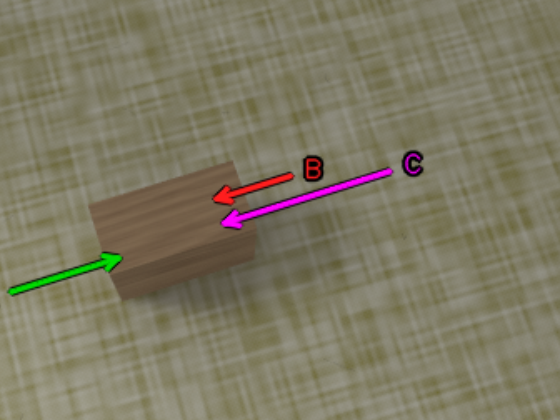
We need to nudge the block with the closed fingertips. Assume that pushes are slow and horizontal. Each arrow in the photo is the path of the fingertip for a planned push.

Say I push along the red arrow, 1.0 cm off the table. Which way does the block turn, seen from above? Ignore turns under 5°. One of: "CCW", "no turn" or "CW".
CCW
